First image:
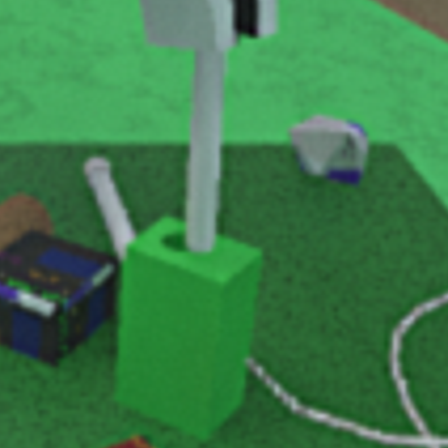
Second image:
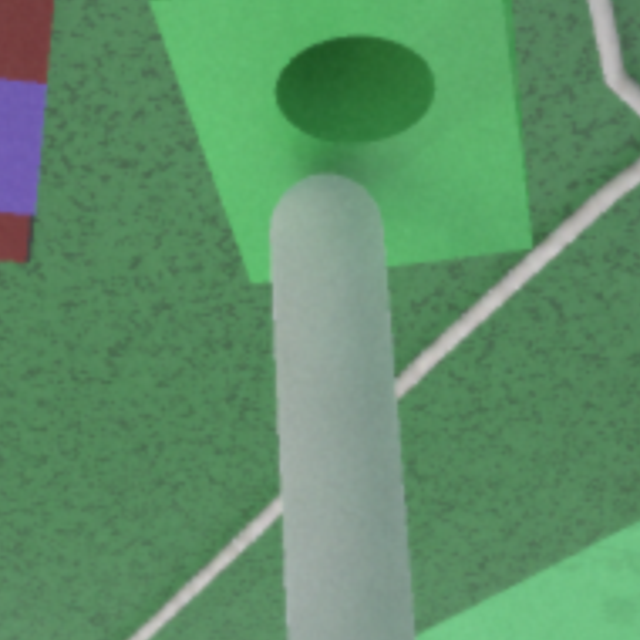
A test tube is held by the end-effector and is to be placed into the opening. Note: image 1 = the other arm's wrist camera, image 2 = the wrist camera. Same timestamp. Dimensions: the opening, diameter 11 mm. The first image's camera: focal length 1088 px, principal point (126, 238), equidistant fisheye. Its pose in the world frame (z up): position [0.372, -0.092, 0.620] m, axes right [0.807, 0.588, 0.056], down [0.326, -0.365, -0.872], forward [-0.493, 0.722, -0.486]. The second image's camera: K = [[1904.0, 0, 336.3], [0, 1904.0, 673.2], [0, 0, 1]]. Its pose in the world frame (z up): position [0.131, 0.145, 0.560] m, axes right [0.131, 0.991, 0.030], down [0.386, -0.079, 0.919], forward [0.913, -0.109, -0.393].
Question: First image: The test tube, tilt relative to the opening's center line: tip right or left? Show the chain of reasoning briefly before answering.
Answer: Tip at (199, 251)
50 mm back along its center line: (209, 74)
If it were straight, that would be at (216, 78)
The difference has a component of 7.0 px left
At about 3.95 px/mm, that's 7.0 / 3.95 = 1.8 mm
Its tail end leans asin(1.8 / 50) = 2° that way, so its tip points right
So: Right

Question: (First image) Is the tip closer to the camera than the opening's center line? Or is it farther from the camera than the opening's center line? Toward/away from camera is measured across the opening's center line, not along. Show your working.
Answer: The first image: tip at (199, 251), opening at (180, 242)
The second image: tip at (324, 189), opening at (355, 91)
Let g be the gap along the axis, d the offset away from the first image's camera, and s the offset to the right in the first image
s ≈ 5.3 mm
In the first image it looks -2.1 mm out along the axis: 0.87 g + 0.49 d = -2.1
In the second image it looks -2.5 mm across the axis (right is positive): 0.81 d + 0.59 s = -2.5
Solving: g = 1.5 mm, d = -6.9 mm
So: Closer

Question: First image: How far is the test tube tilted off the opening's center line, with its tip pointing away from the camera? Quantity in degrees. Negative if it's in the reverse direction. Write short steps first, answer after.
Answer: If it were straight, the test tube would be seen about 61° from end-on
It's seen about 64° from end-on
Its tail end leans 64 - 61 = 3° farther from the camera, so its tip points closer to the camera
So: -3
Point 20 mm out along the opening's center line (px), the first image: (186, 177)
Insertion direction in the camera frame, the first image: [-0.06, 0.87, 0.49]
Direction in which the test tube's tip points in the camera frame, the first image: [-0.03, 0.90, 0.44]
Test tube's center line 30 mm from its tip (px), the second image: (346, 548)
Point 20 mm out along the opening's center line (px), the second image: (365, 341)
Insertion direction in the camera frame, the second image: [-0.03, -0.92, 0.39]
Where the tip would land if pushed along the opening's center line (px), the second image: (323, 171)
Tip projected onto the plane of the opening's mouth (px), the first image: (198, 256)

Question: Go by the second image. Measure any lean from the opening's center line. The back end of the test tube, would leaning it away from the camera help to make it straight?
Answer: Yes
